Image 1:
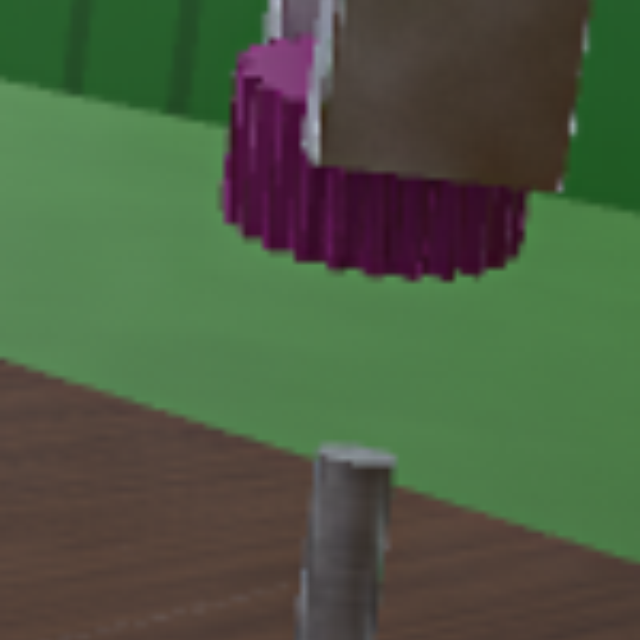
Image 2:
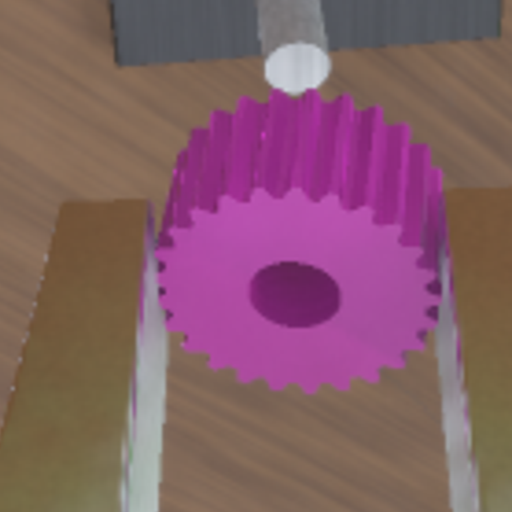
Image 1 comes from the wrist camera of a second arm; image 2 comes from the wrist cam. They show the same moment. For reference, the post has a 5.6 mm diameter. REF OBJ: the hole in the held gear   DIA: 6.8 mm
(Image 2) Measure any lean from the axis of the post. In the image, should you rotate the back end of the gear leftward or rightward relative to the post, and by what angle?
Rightward, 11°
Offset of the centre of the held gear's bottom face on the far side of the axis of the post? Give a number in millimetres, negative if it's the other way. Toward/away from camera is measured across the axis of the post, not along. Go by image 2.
-1
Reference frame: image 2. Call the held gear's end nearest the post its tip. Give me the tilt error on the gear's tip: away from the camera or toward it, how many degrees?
Away from the camera, 2°
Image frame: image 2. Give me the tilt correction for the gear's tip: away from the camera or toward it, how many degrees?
Toward the camera, 2°
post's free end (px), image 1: [356, 454]
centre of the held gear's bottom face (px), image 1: [370, 225]
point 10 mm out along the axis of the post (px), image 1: [373, 311]
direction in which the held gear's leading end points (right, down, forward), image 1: [-0.10, 0.98, 0.19]
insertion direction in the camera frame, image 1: [-0.12, 0.99, -0.01]
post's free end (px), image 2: [297, 68]
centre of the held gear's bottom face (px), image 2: [309, 193]
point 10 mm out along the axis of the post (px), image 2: [308, 149]
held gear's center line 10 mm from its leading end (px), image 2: [295, 288]
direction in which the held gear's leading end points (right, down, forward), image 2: [0.08, -0.59, 0.80]
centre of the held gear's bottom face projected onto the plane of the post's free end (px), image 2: [290, 59]
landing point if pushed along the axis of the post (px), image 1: [342, 454]
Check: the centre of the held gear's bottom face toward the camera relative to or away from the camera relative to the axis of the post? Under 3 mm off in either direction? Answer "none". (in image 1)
none
